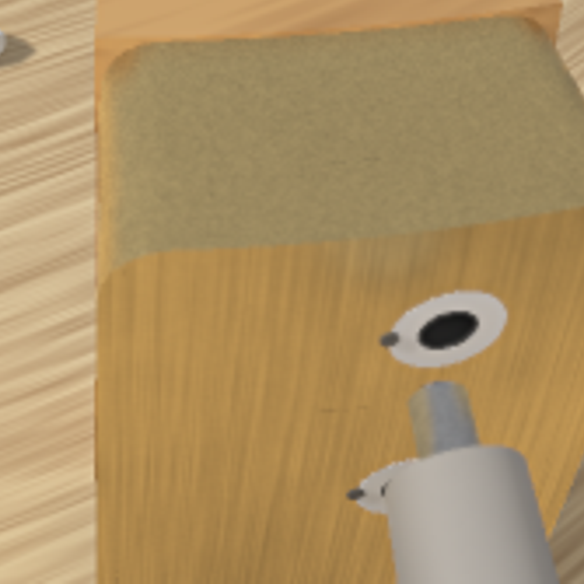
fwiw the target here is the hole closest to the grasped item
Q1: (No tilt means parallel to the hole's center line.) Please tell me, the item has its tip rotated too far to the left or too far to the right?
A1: Too far to the right.
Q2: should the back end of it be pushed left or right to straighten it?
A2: right
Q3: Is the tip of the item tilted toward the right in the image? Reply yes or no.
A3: yes
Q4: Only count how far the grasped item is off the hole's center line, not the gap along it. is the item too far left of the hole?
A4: yes
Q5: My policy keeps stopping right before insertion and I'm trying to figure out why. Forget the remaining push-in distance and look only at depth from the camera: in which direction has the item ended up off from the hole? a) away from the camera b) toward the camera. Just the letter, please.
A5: b
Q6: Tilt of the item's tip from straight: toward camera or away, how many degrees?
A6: Toward, 3°
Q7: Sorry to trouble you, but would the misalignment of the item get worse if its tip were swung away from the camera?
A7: No
